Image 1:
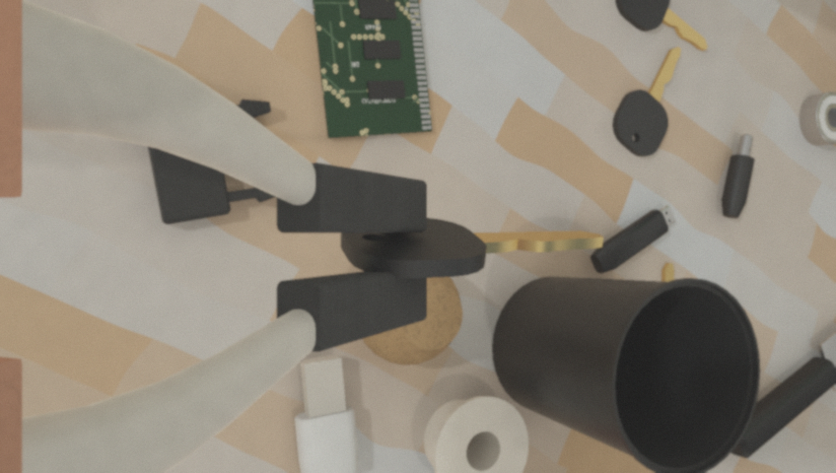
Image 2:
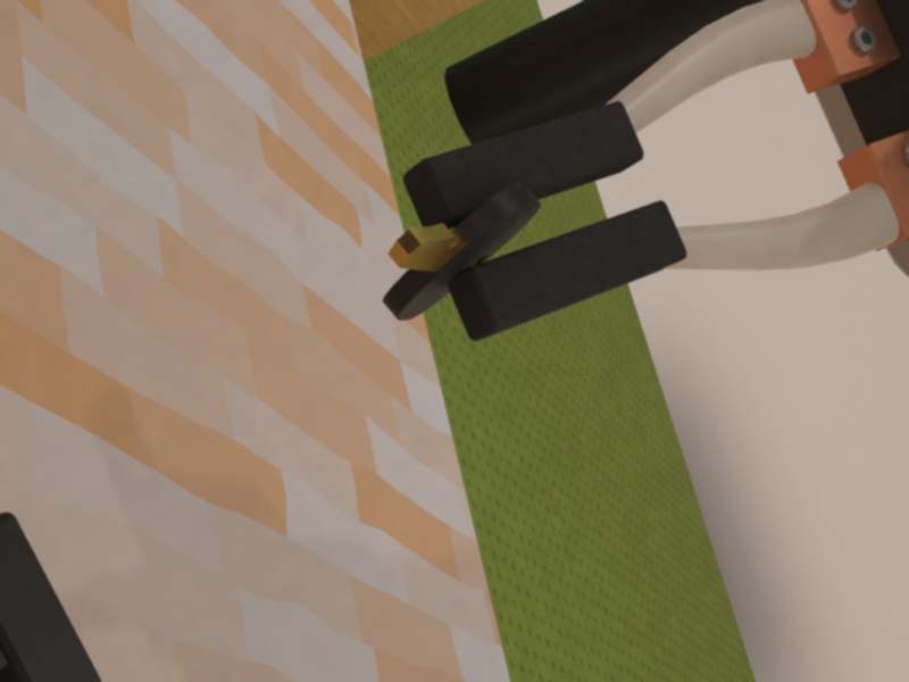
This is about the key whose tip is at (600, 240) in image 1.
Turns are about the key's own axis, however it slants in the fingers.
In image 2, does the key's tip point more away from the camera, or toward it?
Toward

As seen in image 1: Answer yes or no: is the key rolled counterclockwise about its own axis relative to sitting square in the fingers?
No
